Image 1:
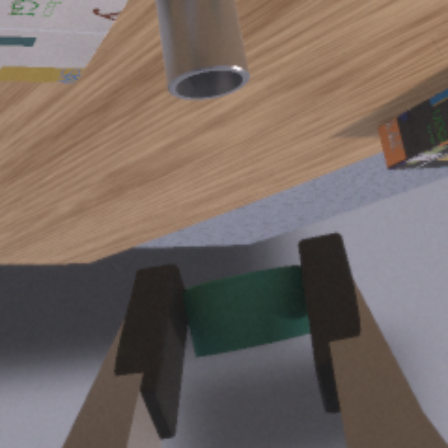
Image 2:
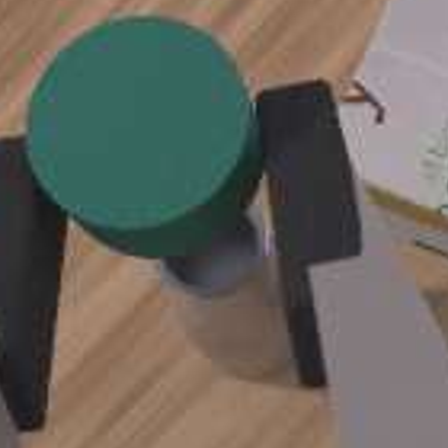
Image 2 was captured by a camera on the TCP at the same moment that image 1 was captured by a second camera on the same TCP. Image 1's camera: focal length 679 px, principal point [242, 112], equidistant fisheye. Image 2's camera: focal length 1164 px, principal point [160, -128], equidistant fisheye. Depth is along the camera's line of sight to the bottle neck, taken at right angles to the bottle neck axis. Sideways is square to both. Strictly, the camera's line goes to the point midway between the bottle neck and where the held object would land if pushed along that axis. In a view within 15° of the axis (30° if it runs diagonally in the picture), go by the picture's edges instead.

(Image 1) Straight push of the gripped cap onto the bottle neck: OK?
No. Tilt the gripped cap's tail end 2.2° to the left, pivoting on its leading end. Then guide it straight on.
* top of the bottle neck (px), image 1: [209, 84]
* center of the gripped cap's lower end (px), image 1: [241, 278]
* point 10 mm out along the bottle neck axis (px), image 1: [217, 133]
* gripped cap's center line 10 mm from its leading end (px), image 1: [253, 333]
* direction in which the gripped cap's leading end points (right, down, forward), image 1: [-0.21, -0.93, 0.31]
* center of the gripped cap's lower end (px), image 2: [161, 159]
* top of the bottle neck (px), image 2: [208, 241]
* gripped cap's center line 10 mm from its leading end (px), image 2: [139, 126]
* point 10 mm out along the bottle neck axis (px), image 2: [197, 223]
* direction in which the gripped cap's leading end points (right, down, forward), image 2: [0.21, 0.54, 0.82]
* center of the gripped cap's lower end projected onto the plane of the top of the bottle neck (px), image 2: [209, 244]
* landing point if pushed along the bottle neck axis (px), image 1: [208, 84]
